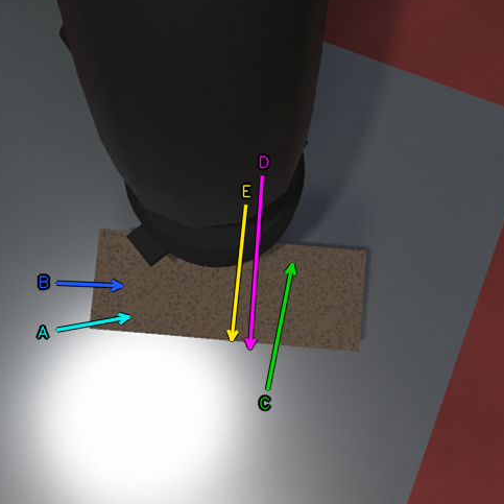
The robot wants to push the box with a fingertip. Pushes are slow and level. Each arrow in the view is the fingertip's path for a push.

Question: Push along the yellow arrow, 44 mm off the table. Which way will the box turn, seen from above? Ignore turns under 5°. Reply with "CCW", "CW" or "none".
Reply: CW
